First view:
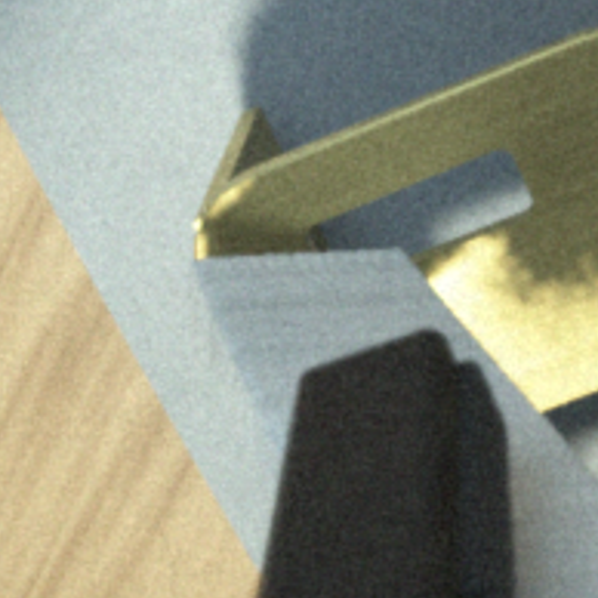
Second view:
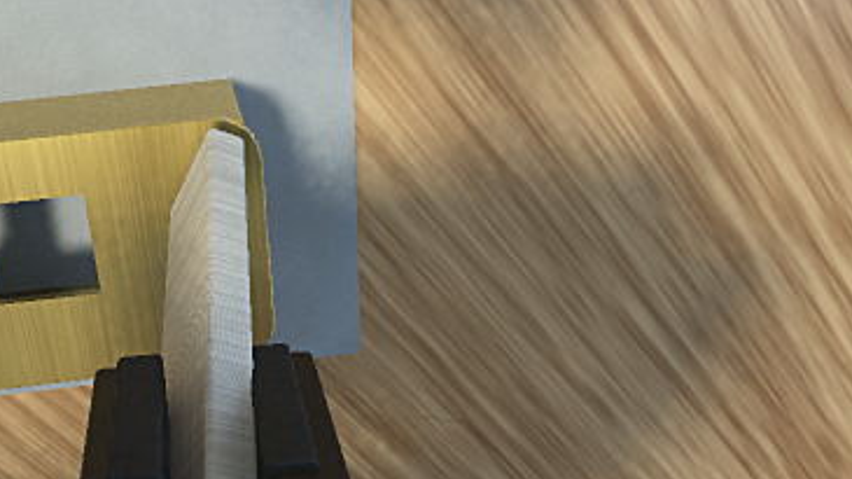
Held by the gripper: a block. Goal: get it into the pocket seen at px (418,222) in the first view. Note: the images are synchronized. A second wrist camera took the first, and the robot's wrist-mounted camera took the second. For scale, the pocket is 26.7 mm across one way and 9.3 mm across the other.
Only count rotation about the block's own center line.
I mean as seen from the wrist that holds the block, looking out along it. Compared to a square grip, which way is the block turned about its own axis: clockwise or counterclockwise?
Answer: Clockwise

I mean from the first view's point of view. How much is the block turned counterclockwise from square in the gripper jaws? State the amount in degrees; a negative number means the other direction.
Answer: -24

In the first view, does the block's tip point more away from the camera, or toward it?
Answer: Away

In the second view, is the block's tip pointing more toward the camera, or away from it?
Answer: Away
